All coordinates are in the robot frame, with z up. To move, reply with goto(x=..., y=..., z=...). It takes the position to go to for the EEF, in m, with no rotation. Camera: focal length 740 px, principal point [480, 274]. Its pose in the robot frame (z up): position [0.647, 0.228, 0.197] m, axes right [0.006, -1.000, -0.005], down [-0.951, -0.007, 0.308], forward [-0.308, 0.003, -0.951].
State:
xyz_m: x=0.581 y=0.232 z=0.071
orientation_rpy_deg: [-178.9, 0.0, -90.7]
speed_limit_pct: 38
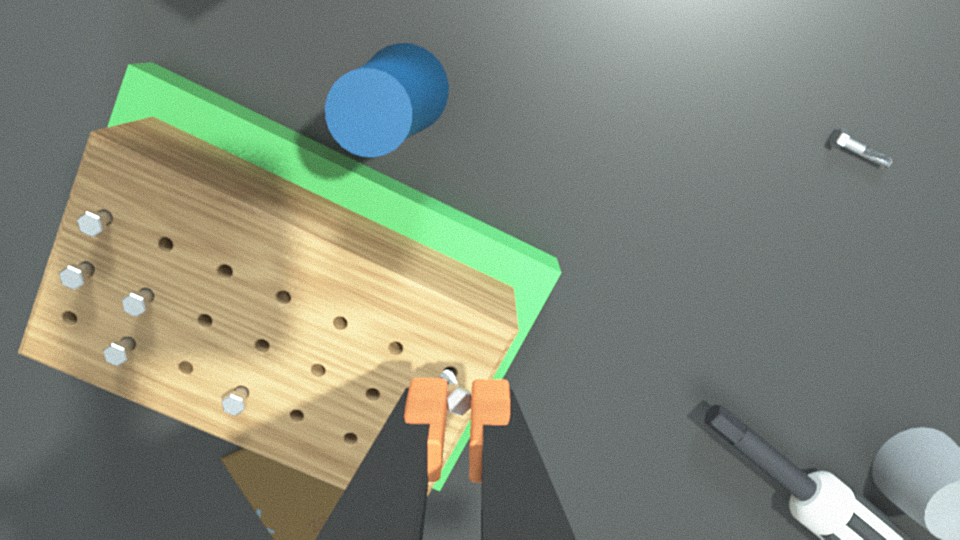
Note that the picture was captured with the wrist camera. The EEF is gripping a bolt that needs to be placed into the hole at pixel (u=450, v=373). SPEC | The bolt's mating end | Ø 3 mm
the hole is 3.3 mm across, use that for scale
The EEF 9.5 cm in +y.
goto(x=0.581, y=0.327, z=0.071)

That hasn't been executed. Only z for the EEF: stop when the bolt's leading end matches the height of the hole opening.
goto(x=0.581, y=0.232, z=0.057)
